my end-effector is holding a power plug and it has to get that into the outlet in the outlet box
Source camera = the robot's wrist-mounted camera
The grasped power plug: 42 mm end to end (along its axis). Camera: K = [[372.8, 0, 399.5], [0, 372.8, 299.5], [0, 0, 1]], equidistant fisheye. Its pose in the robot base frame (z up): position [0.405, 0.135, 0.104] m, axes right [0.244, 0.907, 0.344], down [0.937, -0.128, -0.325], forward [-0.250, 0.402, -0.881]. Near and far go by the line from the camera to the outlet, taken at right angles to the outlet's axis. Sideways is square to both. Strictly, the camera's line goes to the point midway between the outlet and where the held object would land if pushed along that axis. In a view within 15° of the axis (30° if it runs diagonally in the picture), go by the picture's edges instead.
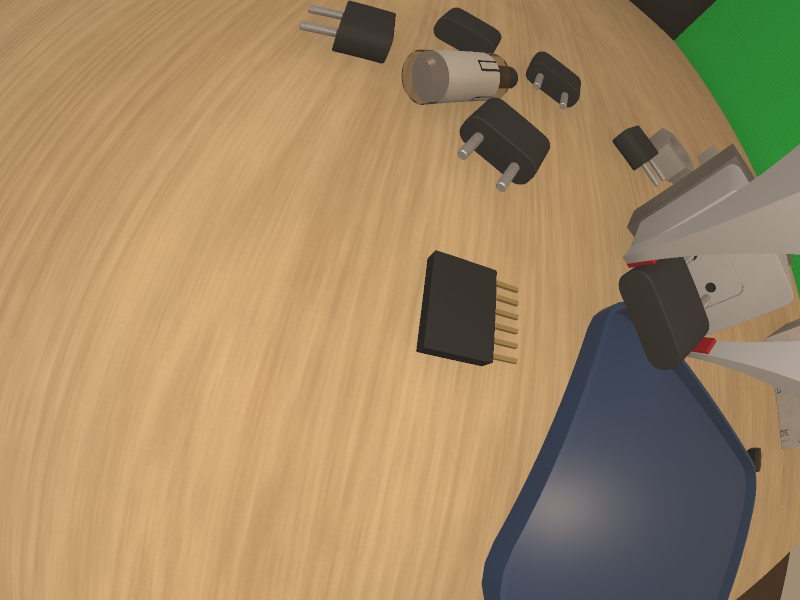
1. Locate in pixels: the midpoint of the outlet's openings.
(701, 271)
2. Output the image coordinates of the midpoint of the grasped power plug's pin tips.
(699, 277)
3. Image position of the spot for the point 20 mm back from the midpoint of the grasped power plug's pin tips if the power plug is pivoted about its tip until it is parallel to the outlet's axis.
(694, 308)
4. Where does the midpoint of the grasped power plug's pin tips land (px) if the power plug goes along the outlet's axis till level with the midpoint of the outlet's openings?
(702, 253)
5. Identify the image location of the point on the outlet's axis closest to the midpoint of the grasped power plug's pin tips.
(697, 296)
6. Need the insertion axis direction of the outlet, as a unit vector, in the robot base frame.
[-0.53, 0.85, 0.00]
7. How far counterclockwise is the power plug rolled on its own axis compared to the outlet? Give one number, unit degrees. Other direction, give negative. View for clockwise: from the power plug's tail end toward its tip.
-1
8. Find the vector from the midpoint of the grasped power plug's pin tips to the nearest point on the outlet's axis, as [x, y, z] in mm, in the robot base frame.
[6.7, 4.1, -5.2]
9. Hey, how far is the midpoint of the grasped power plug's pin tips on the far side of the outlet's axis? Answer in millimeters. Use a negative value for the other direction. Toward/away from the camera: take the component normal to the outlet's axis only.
-9
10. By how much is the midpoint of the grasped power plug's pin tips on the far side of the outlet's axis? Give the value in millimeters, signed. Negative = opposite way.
-9
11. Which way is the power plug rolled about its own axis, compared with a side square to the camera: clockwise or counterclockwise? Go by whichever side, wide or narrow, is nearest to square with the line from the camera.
clockwise
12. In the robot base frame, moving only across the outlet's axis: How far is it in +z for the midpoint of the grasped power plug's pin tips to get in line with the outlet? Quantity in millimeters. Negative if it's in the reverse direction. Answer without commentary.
-5
